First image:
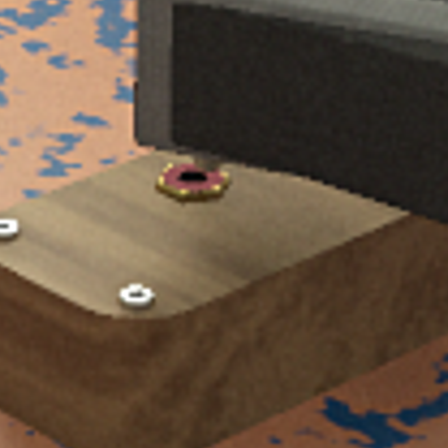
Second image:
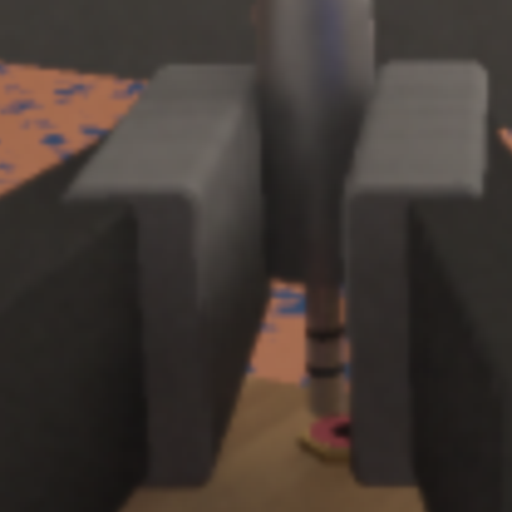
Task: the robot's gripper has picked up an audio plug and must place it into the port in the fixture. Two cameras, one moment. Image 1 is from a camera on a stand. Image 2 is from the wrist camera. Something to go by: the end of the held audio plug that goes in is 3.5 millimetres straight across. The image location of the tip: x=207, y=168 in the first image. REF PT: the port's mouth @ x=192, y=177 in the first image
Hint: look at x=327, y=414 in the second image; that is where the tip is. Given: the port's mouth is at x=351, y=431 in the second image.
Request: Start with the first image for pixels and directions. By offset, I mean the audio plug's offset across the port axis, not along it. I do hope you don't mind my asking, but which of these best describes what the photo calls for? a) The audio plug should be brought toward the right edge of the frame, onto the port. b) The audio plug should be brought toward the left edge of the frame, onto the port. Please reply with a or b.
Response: b
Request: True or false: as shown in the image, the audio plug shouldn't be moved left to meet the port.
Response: False
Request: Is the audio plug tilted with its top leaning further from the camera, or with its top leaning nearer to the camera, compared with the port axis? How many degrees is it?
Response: Can't tell exactly from this view: somewhere between 25° nearer and 8° further. I'd look again from closer, or from another side.
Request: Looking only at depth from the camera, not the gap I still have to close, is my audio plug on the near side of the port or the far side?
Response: It's on the near side.
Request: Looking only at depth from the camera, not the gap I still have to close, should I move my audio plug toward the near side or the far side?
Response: Toward the far side.
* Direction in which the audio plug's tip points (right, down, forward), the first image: [-0.01, 0.86, 0.51]
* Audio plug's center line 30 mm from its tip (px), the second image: x=316, y=96
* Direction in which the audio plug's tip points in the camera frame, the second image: [0.02, 0.97, 0.24]
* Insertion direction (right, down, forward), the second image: [-0.02, 0.97, 0.24]
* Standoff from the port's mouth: 2.7 mm
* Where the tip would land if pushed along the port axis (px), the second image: x=327, y=442
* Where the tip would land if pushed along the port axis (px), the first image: x=207, y=187
